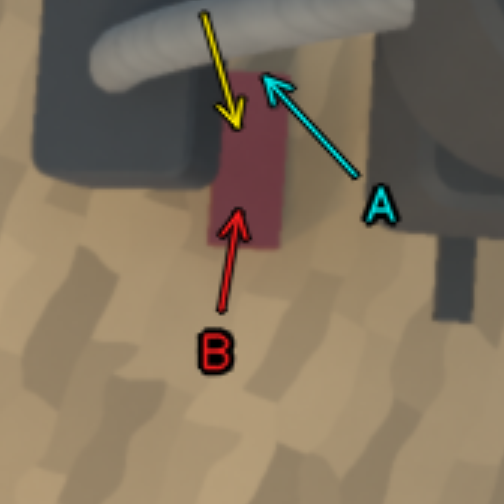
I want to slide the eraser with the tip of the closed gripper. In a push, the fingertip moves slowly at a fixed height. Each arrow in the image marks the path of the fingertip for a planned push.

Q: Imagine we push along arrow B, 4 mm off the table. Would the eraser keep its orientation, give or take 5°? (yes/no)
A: yes
